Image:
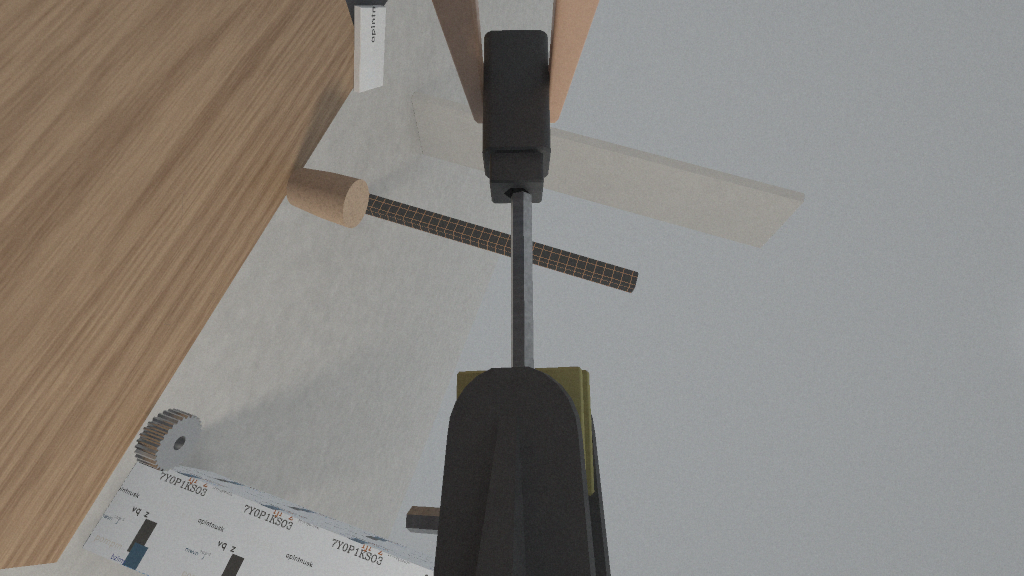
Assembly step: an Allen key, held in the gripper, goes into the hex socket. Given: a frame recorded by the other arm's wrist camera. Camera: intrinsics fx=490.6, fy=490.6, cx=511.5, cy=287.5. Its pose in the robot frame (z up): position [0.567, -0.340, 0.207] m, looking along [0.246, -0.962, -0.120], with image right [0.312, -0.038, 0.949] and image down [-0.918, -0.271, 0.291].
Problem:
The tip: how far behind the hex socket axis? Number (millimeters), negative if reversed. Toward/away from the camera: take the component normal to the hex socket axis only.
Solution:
-0.6
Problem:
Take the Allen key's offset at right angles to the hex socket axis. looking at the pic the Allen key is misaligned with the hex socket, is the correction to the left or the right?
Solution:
to the left
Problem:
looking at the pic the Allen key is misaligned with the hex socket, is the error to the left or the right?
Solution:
to the right
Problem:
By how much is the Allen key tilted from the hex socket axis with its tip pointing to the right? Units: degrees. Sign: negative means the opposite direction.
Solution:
0
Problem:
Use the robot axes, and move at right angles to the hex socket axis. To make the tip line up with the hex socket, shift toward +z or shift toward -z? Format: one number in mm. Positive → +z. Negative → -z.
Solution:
-0.9
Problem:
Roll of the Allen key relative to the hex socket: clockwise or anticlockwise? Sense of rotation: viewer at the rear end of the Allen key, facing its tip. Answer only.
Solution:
anticlockwise
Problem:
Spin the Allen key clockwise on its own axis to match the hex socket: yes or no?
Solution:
yes
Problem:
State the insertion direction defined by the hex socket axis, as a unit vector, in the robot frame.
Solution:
[0.95, 0.00, -0.31]
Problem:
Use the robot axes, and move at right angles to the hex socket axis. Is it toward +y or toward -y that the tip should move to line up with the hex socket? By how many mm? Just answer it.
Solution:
0.6 mm -y
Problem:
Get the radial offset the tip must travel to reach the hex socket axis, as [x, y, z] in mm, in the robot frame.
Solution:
[-0.3, -0.6, -0.9]
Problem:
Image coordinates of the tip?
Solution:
[521, 195]
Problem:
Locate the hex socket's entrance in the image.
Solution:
[516, 193]
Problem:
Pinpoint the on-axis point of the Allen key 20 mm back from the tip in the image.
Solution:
[521, 291]
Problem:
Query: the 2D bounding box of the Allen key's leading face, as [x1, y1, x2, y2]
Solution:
[511, 190, 531, 199]
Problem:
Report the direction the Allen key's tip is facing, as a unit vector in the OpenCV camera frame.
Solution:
[0.00, -0.96, 0.27]
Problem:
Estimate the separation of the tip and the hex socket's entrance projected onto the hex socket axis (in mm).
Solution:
0.7
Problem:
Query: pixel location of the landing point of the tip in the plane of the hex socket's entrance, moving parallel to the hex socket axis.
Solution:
[521, 191]
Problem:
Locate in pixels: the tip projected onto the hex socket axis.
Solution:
[516, 196]
